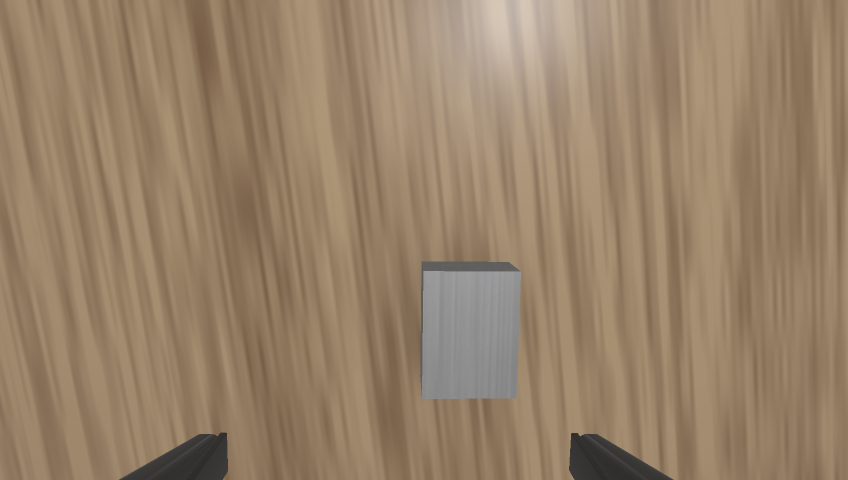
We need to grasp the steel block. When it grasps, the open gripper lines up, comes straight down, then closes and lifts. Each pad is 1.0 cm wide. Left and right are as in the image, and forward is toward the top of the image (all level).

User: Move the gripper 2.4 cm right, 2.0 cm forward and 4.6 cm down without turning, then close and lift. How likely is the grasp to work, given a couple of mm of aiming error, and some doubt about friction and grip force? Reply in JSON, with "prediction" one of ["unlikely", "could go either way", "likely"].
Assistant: {"prediction": "likely"}

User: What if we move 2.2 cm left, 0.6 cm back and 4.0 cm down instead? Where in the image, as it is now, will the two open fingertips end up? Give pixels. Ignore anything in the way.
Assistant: (203, 403) and (462, 404)

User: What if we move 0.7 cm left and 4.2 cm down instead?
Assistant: (252, 382) and (508, 383)
